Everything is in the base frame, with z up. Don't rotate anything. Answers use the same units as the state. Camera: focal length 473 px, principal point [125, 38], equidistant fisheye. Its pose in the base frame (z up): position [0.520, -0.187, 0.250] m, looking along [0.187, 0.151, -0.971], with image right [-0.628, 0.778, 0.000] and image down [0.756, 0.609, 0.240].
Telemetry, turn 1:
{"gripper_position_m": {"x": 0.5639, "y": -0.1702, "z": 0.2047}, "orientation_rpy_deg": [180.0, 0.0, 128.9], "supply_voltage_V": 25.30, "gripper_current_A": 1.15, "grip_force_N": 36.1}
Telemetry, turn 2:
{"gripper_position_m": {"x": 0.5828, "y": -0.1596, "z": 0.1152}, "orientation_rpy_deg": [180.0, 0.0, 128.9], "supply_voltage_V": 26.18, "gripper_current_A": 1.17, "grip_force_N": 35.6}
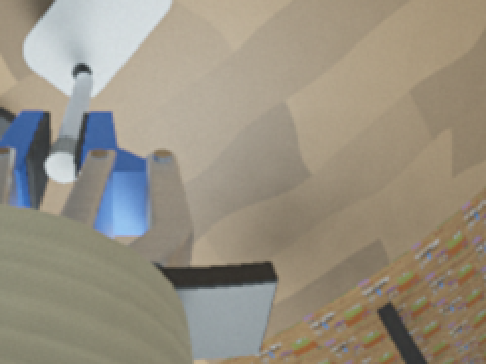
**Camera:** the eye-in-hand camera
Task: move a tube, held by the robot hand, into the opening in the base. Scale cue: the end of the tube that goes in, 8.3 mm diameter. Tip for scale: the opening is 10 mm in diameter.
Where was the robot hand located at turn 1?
{"x": 0.5639, "y": -0.1702, "z": 0.2047}

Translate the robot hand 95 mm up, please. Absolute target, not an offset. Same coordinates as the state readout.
{"x": 0.5828, "y": -0.1596, "z": 0.2102}
